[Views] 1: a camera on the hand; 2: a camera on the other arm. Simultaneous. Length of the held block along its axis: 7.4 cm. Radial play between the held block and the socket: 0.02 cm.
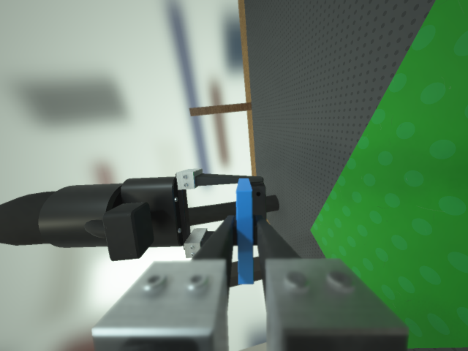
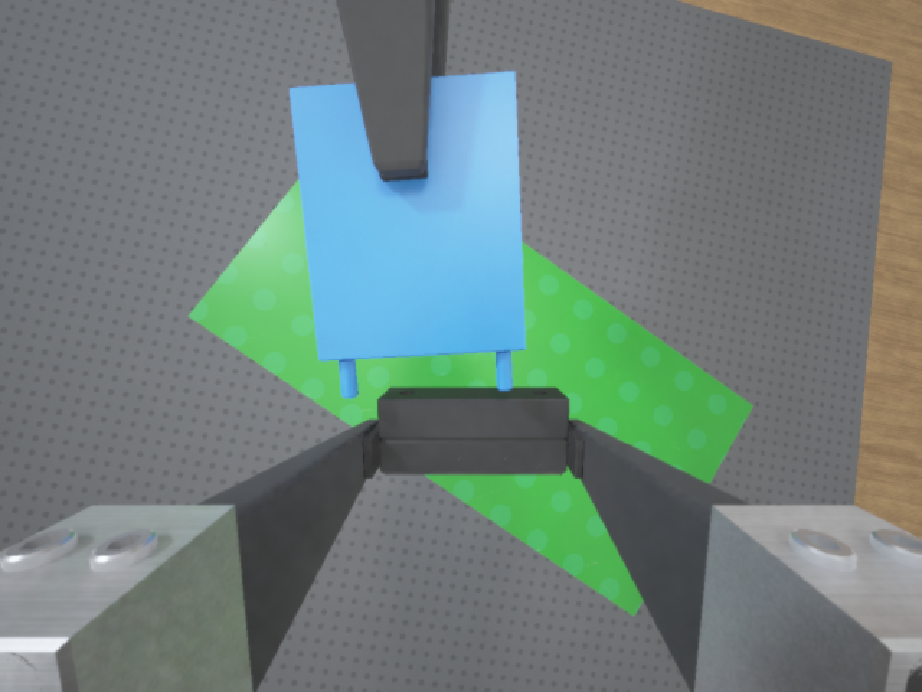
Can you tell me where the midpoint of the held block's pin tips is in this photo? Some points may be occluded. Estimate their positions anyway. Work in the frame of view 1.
[244, 203]

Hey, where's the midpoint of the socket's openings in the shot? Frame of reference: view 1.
[259, 214]

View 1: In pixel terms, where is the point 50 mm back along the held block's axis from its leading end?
[244, 222]

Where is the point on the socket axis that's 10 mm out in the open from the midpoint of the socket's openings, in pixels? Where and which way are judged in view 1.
[259, 217]

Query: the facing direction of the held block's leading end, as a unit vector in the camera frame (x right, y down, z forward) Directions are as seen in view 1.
[0.02, -0.11, 0.99]

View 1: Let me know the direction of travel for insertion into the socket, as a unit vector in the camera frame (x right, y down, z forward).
[0.04, -0.16, 0.99]

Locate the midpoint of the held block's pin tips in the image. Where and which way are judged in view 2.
[427, 393]

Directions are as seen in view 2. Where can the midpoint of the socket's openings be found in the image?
[473, 392]

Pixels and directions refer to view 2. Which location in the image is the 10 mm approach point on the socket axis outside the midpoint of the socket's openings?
[473, 360]

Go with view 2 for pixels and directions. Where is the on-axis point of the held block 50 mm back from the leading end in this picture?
[412, 196]

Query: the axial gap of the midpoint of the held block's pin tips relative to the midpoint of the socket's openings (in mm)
3.5 mm

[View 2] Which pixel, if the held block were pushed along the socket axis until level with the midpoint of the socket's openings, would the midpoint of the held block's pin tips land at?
[427, 406]

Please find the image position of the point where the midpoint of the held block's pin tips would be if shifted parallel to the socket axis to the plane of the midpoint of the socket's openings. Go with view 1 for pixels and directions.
[244, 202]

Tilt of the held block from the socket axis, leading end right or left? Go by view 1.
Left

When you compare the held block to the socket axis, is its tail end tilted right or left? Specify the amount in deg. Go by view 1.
Right, 2°

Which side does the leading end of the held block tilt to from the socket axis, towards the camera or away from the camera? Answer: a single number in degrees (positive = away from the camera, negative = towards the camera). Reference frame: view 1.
+3

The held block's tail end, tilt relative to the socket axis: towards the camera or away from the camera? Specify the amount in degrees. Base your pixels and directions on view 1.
Towards, 3°

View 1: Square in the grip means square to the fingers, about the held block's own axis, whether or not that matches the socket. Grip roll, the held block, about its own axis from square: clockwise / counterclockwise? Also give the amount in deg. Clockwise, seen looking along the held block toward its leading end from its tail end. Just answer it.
0°

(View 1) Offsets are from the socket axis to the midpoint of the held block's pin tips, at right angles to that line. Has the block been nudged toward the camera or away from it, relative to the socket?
Toward it

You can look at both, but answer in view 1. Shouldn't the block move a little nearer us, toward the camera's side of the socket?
No

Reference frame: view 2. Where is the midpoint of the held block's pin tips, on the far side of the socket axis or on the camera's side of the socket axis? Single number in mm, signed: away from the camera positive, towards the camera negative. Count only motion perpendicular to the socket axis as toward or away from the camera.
-13.2

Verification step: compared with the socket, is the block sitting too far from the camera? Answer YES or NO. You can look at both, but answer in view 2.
NO

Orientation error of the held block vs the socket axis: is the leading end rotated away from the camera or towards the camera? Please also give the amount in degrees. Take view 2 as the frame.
Towards, 2°

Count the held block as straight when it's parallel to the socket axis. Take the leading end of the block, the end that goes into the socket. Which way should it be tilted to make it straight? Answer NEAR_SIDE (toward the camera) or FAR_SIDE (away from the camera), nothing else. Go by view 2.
FAR_SIDE
